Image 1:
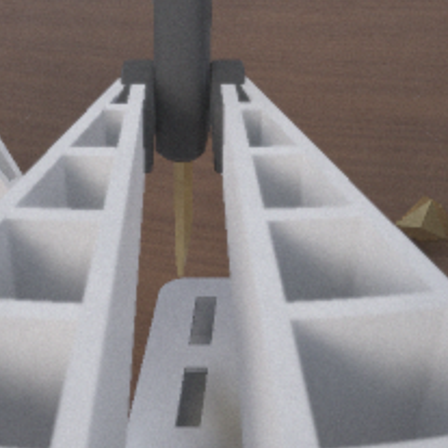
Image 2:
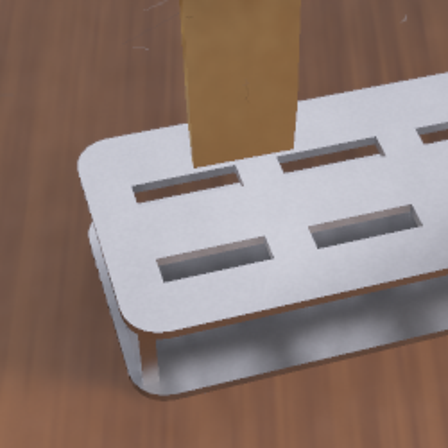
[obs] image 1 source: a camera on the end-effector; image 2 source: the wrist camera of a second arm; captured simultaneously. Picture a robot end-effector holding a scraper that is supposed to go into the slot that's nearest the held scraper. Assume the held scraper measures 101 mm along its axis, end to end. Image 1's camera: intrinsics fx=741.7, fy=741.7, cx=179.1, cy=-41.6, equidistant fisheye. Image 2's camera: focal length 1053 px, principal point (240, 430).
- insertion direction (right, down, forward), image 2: [-0.01, 0.54, 0.84]
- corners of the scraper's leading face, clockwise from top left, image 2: (192, 164), (291, 145), (293, 149), (194, 168)
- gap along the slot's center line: 25 mm
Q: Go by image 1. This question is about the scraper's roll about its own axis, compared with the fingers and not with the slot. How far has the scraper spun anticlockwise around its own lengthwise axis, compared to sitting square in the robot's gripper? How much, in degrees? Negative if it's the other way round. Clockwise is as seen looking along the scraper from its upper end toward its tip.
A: -7
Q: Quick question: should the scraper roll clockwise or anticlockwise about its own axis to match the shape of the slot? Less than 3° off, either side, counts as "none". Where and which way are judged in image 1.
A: none
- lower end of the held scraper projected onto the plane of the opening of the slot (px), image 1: (192, 330)
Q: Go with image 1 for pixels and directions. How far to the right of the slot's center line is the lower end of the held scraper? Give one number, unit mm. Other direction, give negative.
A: -3
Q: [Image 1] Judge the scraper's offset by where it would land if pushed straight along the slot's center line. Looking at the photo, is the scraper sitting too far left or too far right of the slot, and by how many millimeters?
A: Too far left, 3 mm
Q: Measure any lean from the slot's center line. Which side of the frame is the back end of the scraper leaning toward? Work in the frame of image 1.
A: Right
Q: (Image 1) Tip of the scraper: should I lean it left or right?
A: Right.
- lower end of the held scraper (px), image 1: (184, 255)
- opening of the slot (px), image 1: (203, 320)
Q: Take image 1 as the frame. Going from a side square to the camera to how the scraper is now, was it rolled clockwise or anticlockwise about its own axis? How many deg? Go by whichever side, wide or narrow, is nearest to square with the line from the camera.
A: clockwise, 7°
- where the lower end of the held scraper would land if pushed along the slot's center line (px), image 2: (241, 263)
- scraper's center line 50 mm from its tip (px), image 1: (183, 66)
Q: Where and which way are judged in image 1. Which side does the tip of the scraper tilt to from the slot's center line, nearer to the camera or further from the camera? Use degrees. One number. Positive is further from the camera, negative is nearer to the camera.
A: +1
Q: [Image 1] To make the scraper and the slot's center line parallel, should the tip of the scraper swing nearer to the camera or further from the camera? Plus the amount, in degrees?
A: nearer, 1°
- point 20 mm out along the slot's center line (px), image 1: (197, 261)
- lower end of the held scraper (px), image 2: (243, 156)
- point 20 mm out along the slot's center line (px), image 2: (213, 174)
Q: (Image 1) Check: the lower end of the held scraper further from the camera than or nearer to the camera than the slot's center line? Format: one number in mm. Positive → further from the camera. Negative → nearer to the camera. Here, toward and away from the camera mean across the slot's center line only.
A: -4
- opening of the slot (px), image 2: (215, 258)
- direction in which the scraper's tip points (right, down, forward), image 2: [0.02, 0.60, 0.80]
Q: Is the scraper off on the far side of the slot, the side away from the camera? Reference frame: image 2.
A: No
